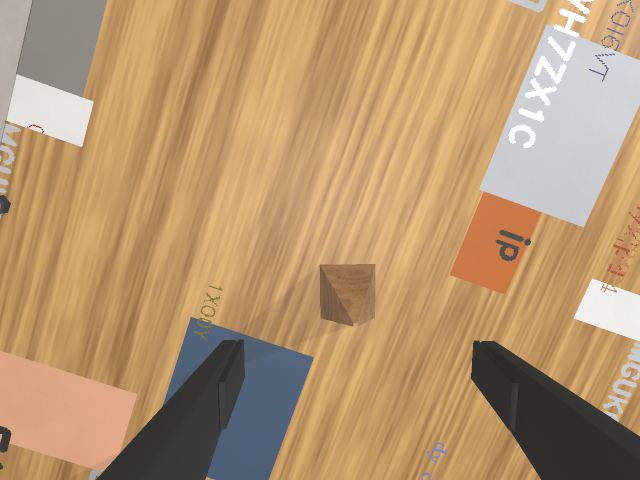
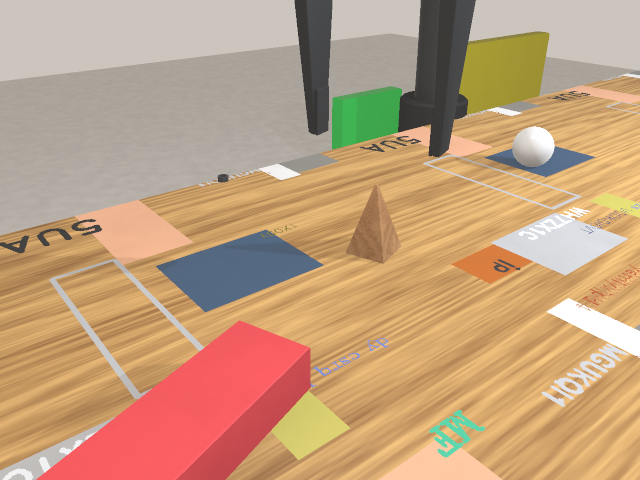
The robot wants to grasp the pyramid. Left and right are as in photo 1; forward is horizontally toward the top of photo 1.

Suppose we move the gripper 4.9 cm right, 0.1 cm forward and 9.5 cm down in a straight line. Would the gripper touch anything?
Yes
